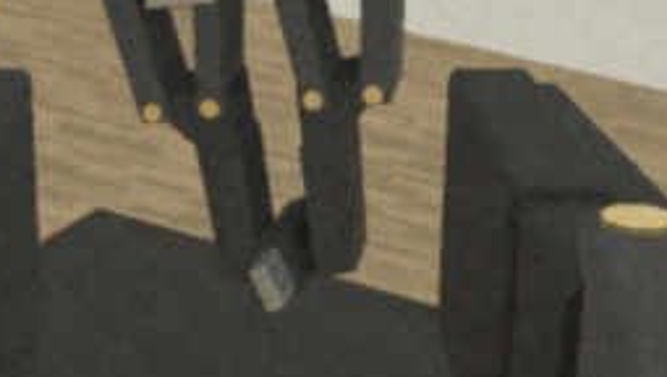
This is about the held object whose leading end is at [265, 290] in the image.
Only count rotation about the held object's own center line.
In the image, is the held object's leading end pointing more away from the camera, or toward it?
Toward
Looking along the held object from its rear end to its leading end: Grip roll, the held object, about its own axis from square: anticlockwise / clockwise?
Clockwise
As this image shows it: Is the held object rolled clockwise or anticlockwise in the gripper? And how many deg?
18° anticlockwise
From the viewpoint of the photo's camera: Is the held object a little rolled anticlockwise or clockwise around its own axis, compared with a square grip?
Anticlockwise
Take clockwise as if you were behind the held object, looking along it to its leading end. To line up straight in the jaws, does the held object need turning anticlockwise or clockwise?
Anticlockwise
